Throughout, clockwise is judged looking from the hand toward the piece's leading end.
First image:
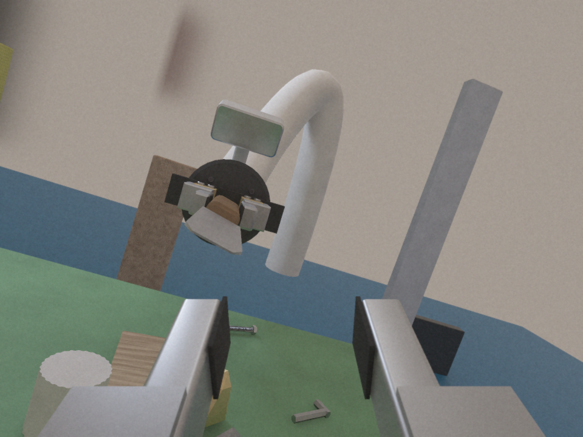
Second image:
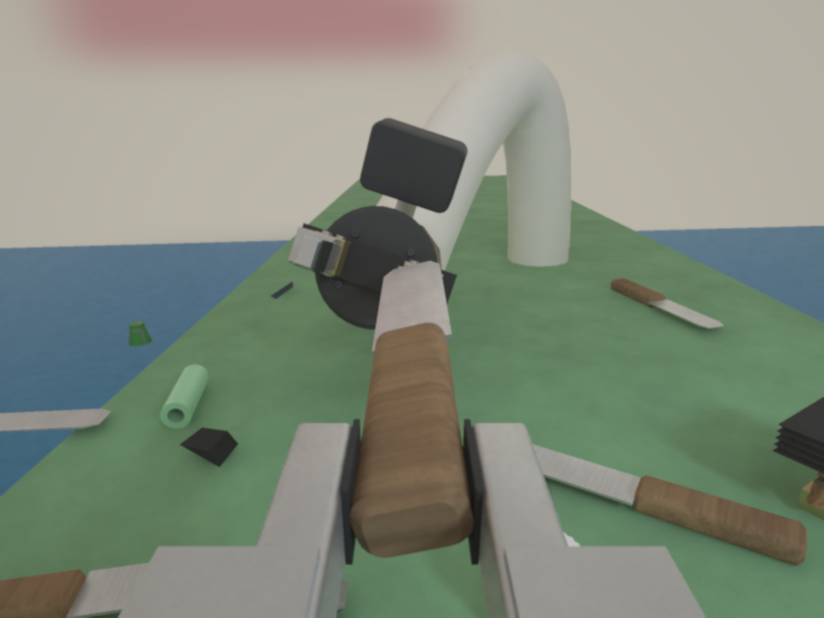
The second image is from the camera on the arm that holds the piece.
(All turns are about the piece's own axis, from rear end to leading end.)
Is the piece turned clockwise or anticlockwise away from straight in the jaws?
anticlockwise
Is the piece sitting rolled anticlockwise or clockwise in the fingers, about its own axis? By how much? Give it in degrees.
anticlockwise, 14 degrees
